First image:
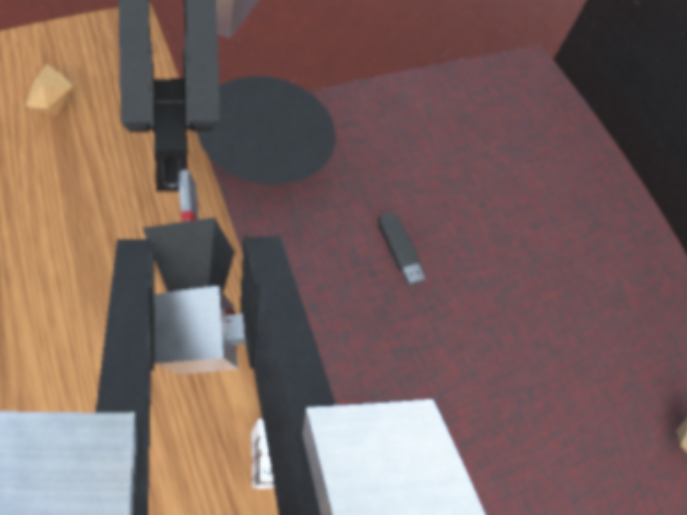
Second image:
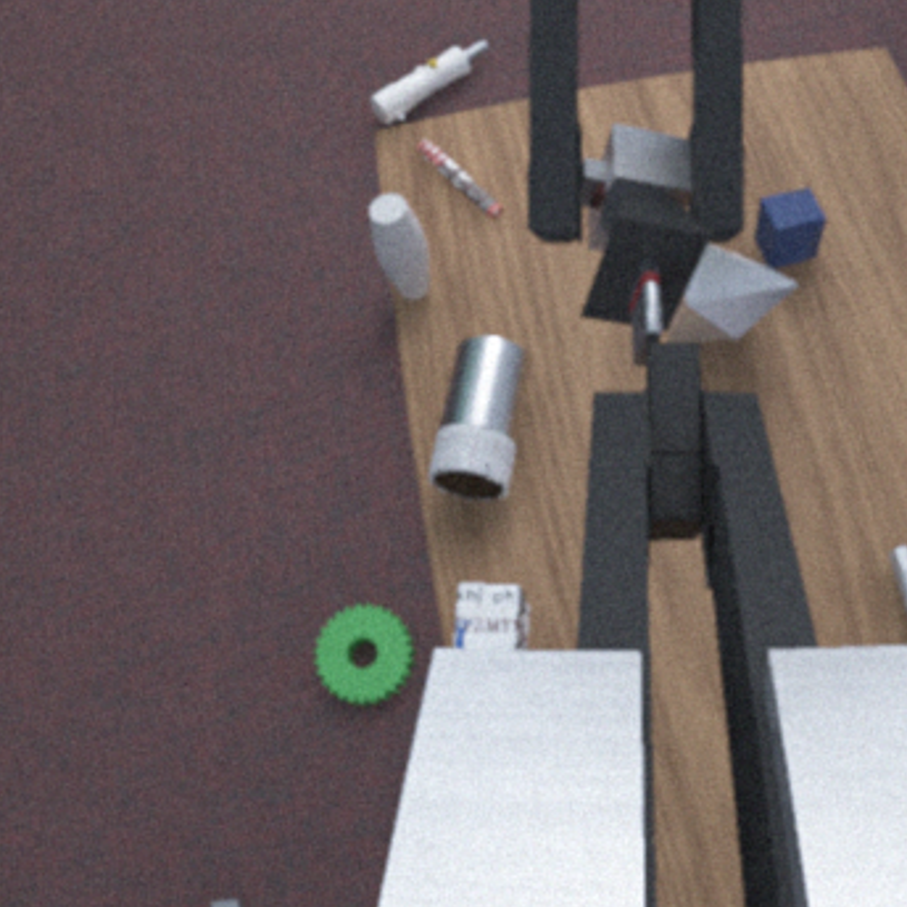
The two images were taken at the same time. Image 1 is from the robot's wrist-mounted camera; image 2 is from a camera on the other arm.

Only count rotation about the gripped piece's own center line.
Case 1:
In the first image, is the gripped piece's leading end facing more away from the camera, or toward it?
Away

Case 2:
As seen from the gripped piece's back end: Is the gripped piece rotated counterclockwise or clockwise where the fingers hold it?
Counterclockwise

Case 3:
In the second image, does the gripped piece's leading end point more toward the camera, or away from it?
Toward

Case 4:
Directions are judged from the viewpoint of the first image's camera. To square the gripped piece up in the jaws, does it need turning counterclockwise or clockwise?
Clockwise

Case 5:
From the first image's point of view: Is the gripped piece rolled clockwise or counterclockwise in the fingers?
Counterclockwise
